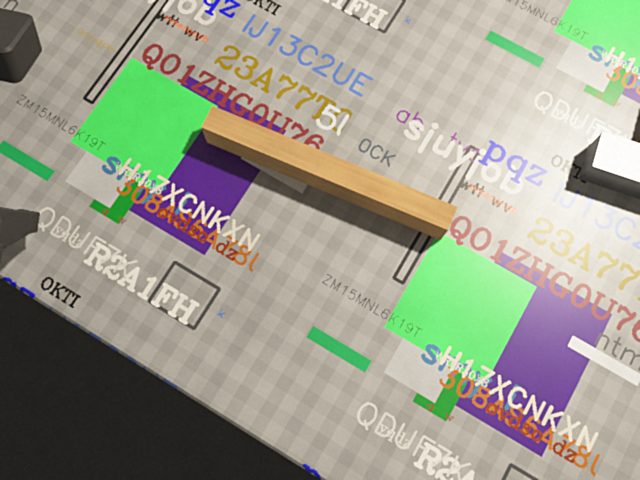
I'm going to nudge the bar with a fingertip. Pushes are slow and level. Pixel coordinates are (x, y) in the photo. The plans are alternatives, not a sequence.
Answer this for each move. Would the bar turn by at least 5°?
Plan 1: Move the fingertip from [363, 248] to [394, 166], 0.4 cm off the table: Yes
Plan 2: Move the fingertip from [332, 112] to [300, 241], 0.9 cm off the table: Yes
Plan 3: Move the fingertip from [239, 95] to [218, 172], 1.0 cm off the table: Yes
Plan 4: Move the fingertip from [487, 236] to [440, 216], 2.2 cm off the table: No
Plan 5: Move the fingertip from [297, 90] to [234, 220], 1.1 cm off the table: Yes
